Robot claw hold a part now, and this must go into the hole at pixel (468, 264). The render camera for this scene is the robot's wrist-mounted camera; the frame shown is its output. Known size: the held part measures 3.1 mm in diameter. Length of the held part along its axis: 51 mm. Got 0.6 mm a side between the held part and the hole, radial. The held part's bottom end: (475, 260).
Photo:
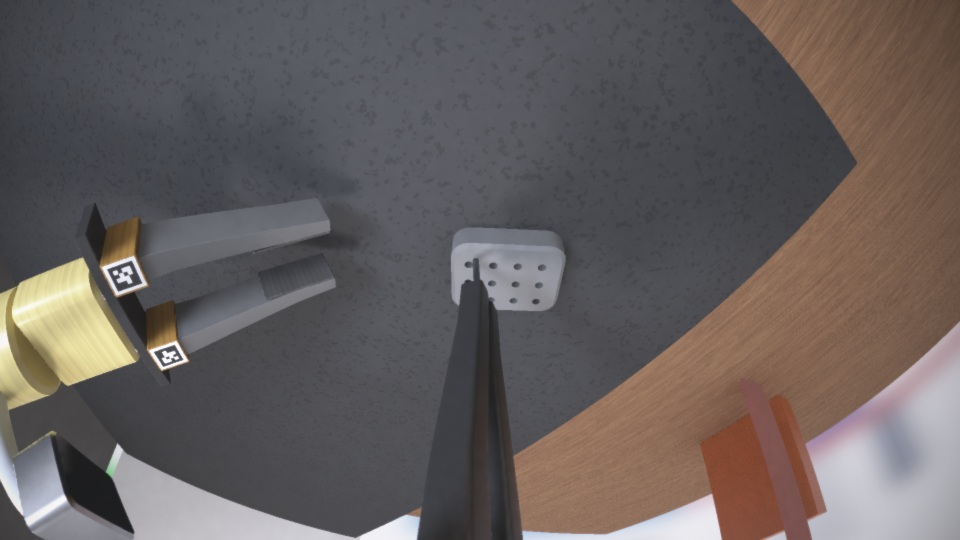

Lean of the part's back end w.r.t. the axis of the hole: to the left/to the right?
right
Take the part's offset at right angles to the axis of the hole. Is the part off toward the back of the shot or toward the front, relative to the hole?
Toward the front
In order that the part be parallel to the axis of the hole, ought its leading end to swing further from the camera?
no
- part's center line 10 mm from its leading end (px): (476, 272)
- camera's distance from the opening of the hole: 19.6 cm
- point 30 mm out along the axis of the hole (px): (465, 310)
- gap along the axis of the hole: 1.6 mm
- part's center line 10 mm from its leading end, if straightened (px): (474, 274)
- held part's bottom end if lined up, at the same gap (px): (468, 266)
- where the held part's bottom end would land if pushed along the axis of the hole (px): (475, 258)
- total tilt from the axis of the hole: 8.0 deg
